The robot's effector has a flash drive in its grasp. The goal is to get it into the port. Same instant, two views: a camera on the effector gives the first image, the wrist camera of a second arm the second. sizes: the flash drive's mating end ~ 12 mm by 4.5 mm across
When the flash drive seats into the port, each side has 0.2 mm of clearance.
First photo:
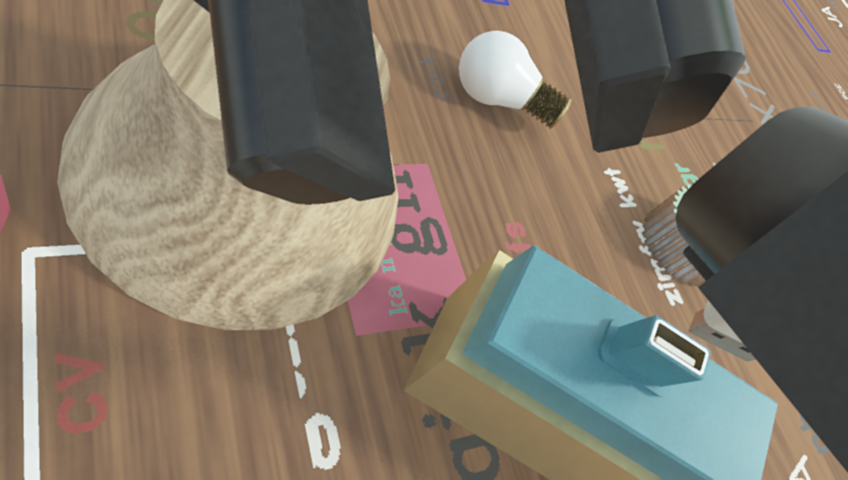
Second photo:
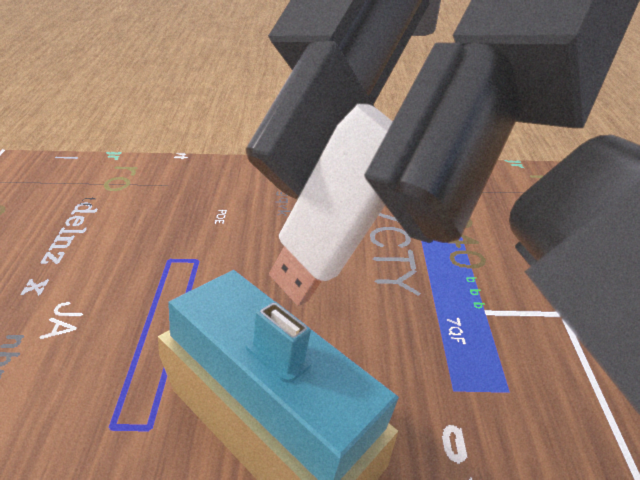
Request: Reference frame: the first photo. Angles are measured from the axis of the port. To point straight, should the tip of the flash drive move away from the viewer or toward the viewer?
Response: toward
